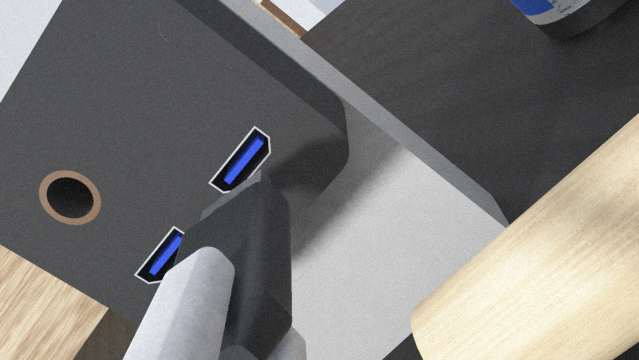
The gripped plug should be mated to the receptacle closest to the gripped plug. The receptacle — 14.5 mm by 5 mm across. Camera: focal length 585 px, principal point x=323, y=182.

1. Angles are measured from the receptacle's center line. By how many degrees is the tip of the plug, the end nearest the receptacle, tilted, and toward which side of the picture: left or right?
3° to the left

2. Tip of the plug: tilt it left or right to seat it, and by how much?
Right by 3°

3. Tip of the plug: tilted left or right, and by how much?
Left by 3°

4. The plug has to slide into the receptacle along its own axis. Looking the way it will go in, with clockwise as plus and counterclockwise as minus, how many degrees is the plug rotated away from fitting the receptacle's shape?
+14°

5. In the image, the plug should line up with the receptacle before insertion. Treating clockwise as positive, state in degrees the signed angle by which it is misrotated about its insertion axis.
+14°

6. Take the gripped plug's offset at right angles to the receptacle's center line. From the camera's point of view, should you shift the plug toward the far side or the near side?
The near side

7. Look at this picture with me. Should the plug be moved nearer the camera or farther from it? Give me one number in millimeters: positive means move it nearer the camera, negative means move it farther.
+4 mm

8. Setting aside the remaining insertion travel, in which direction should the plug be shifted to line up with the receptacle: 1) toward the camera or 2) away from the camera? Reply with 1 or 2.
1

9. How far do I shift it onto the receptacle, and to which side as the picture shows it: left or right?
1 mm to the left

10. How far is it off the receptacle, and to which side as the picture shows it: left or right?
1 mm to the right

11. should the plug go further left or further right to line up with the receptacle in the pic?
further left
